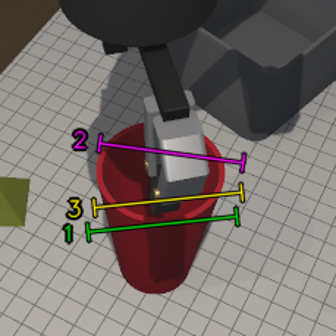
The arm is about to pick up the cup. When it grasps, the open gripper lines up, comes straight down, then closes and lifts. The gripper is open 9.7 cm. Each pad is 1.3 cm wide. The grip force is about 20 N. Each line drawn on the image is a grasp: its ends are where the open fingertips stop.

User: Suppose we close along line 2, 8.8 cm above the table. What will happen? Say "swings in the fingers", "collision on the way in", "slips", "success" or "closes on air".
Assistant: slips
